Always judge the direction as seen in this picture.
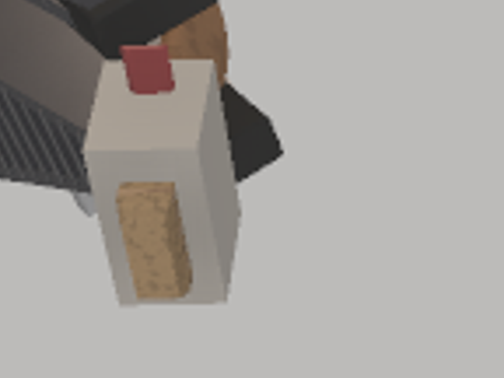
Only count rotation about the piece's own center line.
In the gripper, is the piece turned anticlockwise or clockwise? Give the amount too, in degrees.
Clockwise, 11°
